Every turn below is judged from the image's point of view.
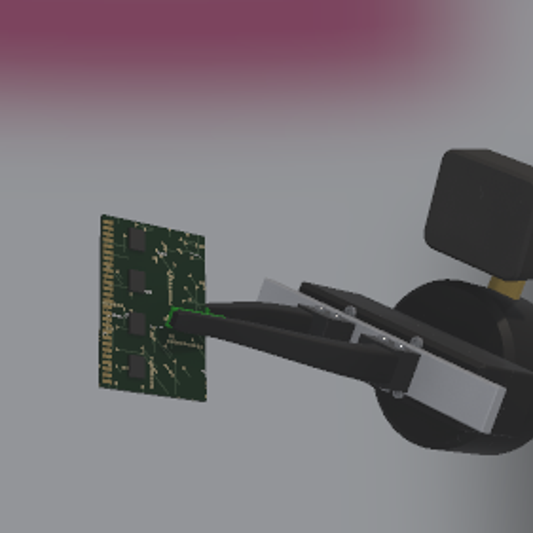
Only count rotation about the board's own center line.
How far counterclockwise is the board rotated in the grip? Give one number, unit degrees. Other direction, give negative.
+30.4
